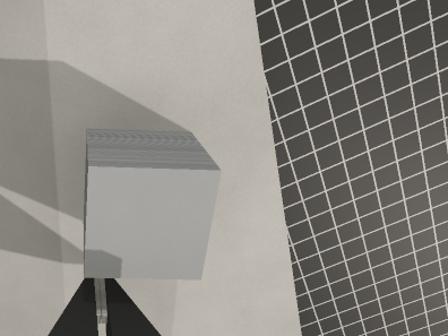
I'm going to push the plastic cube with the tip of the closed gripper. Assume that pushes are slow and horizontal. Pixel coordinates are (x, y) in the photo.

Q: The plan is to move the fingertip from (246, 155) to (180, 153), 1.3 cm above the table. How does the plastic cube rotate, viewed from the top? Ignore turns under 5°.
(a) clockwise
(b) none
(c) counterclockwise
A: c
